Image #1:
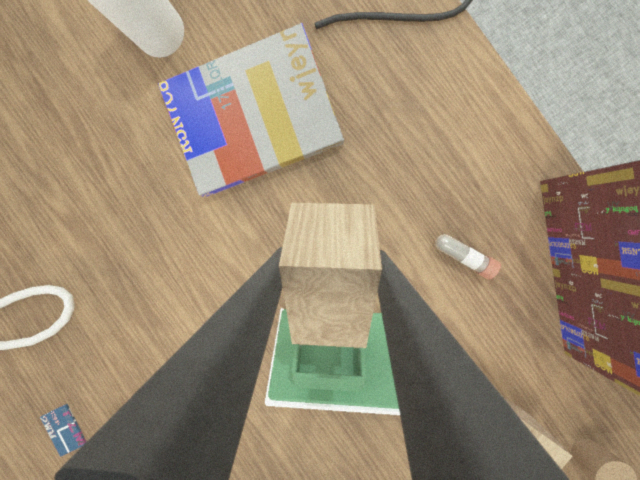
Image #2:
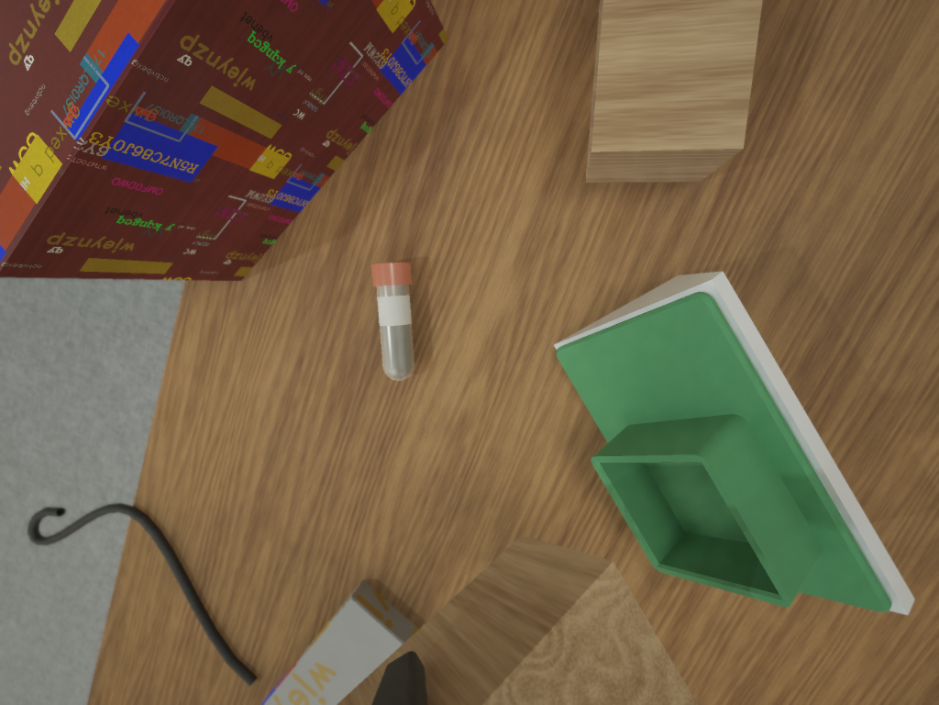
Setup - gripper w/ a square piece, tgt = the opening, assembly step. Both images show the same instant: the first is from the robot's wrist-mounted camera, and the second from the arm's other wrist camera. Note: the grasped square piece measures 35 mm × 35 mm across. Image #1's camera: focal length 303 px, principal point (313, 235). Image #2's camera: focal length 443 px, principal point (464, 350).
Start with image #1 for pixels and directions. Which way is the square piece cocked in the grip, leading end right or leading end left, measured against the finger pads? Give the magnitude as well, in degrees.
0°
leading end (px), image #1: (329, 313)
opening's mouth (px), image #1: (329, 342)
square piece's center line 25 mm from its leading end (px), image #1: (330, 283)
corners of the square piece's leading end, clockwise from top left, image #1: (299, 284), (362, 286), (366, 347), (292, 343)
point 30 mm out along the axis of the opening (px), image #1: (329, 315)
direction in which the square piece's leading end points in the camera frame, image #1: [0.03, 0.71, 0.70]
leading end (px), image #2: (599, 611)
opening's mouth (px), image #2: (676, 521)
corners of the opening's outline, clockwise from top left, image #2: (598, 464), (700, 464), (778, 597), (657, 565)
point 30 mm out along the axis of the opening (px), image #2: (605, 603)
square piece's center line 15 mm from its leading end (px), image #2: (555, 661)
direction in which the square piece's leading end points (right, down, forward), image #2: [0.77, -0.46, 0.45]
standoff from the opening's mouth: 33 mm
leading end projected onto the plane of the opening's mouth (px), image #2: (676, 521)
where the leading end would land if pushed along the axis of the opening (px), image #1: (329, 342)
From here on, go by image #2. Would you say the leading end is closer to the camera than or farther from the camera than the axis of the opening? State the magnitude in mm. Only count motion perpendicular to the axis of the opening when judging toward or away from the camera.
0 mm
